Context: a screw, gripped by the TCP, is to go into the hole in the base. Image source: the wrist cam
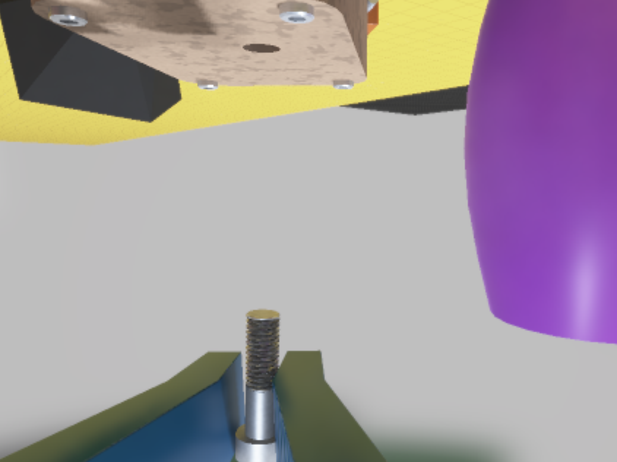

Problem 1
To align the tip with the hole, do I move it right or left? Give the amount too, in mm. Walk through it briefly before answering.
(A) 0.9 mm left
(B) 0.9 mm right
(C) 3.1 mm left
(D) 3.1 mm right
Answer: Tip at [263, 313], hole at [261, 48]
Gap along the axis ≈ 44.3 mm
Pushed straight in, it lands at [255, 38]
Its miss has a component of 5.5 px left
Scale that way ≈ 6.26 px/mm
Offset = 5.5 / 6.26 = 0.9 mm
Answer: B
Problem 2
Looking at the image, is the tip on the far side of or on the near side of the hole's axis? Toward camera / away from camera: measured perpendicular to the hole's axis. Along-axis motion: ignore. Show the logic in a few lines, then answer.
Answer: Tip at [263, 313], hole at [261, 48]
Gap along the axis ≈ 44.3 mm
Pushed straight in, it lands at [255, 38]
Its miss has a component of 9.6 px to the near side
Scale that way ≈ 1.48 px/mm
Offset = 9.6 / 1.48 = 6.5 mm
Answer: near side
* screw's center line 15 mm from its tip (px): [261, 393]
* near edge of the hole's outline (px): [261, 43]
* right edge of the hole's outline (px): [280, 49]
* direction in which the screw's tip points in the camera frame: [0.06, -0.97, -0.24]
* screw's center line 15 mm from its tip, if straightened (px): [265, 394]
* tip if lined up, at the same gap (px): [267, 305]
